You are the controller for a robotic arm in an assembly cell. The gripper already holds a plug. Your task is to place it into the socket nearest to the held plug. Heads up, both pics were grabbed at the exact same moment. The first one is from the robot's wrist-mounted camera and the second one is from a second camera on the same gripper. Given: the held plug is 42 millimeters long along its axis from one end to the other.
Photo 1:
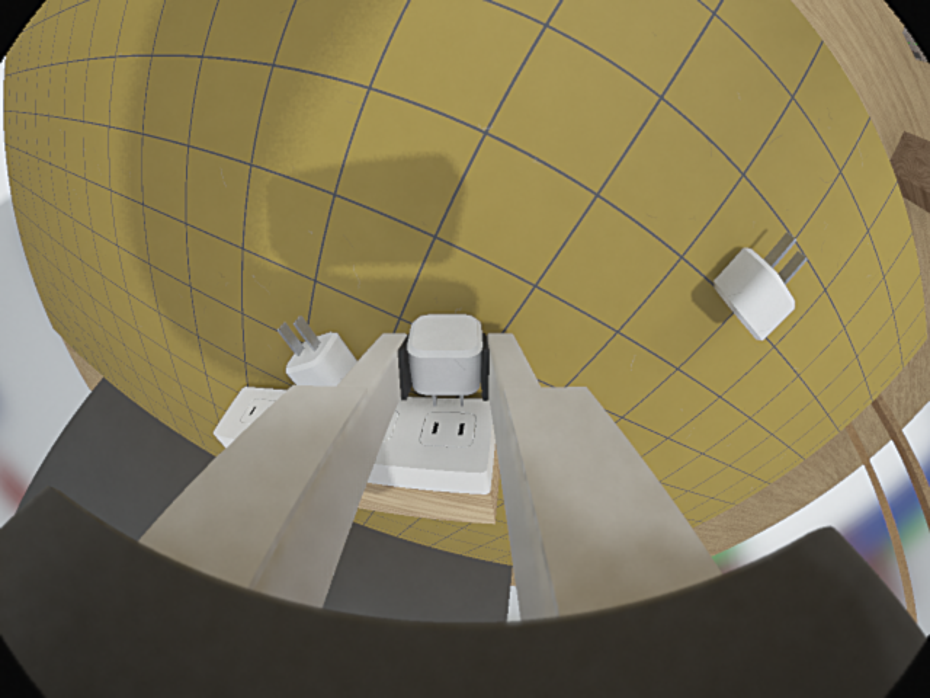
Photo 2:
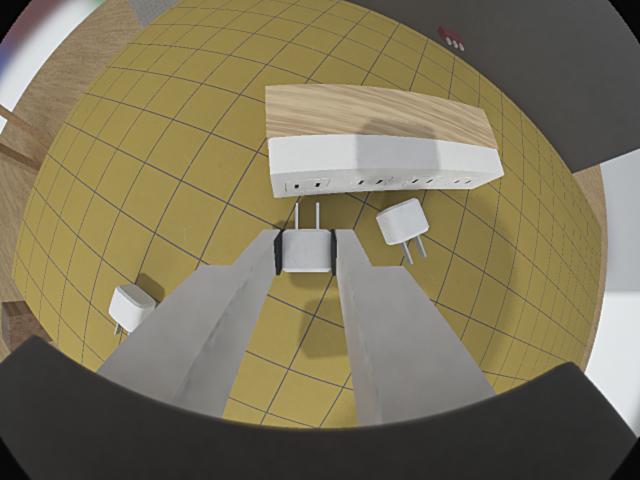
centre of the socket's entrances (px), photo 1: (448,428)
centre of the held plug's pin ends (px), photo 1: (448,401)
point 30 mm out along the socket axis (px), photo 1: (437,384)
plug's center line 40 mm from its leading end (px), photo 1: (445,335)
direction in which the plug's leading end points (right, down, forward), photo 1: [0.00, 0.76, 0.65]
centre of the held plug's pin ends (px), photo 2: (307,203)
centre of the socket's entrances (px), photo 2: (307,185)
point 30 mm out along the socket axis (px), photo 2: (313,235)
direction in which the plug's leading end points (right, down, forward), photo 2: [0.00, -0.99, 0.11]
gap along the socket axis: 8.9 mm
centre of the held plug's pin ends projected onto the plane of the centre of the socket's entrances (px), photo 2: (306,190)
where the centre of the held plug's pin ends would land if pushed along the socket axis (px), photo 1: (451,413)
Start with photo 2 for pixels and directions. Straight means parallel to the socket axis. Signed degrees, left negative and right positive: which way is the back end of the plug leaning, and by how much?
-7°
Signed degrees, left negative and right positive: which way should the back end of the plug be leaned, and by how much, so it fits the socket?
+7°
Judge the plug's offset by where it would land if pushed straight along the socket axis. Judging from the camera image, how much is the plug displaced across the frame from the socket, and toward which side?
1.1 mm toward the left
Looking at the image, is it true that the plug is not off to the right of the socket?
Yes
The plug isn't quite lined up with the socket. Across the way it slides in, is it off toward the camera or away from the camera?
away
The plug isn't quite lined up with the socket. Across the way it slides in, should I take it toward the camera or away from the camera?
toward
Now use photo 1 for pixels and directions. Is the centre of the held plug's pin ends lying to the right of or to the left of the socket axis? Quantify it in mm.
right, 3.2 mm
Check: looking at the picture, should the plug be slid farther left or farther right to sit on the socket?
Farther left
